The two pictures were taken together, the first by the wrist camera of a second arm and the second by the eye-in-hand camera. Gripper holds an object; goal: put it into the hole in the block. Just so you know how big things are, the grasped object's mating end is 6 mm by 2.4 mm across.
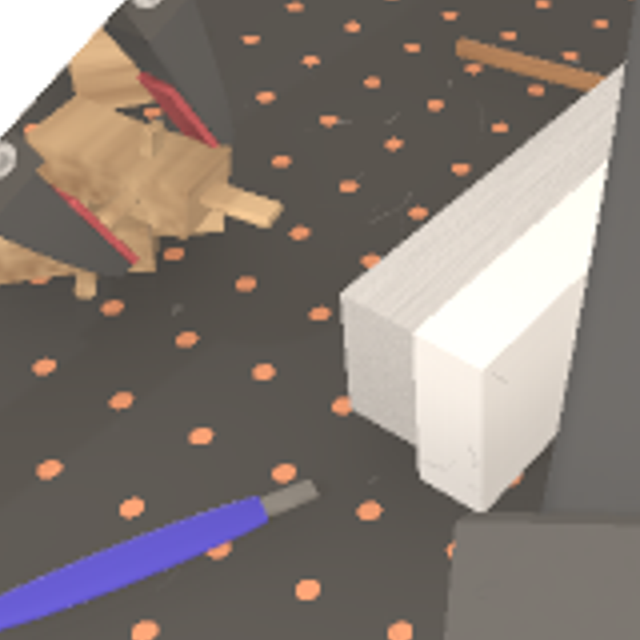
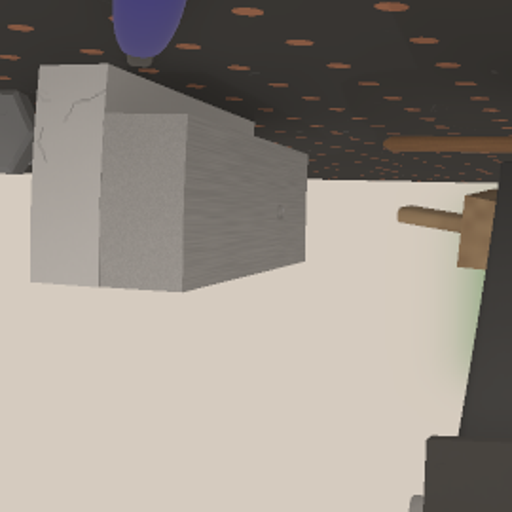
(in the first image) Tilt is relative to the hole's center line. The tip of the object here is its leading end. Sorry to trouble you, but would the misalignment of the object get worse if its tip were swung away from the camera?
Yes
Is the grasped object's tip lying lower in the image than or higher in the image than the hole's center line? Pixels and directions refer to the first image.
Lower
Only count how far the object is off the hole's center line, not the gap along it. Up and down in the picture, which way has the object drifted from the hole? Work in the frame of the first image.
Down
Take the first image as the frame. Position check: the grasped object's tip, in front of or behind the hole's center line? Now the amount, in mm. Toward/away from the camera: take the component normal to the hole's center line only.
25.6 mm in front
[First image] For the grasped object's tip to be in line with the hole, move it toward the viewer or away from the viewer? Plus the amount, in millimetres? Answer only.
25.6 mm away
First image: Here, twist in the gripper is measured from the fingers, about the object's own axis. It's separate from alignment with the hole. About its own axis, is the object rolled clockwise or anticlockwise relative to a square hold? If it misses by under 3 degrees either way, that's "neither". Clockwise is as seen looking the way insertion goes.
Anticlockwise
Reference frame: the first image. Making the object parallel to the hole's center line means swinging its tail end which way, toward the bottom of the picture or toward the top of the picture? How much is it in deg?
7 degrees up
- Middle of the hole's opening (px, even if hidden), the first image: (555, 168)
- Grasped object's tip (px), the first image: (274, 216)
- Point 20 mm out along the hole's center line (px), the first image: (467, 127)
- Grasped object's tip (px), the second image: (404, 213)
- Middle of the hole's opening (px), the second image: (280, 212)
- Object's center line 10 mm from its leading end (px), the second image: (463, 223)
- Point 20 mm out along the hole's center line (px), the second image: (374, 215)
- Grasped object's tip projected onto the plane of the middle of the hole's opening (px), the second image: (220, 207)
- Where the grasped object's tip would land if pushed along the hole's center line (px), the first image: (415, 290)
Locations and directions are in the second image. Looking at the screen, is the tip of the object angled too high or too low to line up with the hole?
Too high
